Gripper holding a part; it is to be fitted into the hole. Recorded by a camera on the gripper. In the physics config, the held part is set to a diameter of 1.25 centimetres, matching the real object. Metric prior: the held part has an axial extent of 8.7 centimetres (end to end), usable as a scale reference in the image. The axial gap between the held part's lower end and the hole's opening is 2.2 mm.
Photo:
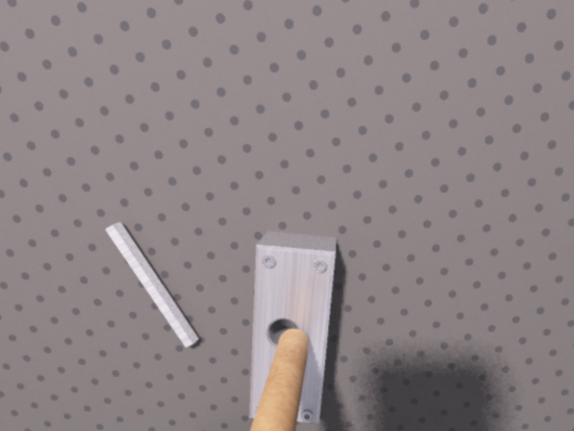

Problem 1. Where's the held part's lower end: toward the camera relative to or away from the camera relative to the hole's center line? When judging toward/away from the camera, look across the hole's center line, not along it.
Away
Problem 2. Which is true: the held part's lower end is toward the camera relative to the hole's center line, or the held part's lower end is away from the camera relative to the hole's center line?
Away
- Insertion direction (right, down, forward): [0.00, -0.28, 0.96]
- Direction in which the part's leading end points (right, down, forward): [0.00, -0.28, 0.96]
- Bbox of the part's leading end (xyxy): [279, 328, 309, 356]
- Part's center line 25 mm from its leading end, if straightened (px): (286, 375)
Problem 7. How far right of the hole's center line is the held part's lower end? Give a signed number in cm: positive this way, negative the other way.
0.52
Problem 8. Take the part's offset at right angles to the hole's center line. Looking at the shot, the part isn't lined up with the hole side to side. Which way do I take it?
Left
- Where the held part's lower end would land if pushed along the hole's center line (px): (294, 340)
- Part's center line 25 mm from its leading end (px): (286, 375)
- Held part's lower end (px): (294, 342)
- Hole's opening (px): (283, 334)
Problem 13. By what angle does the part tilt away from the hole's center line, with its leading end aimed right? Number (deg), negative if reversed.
0
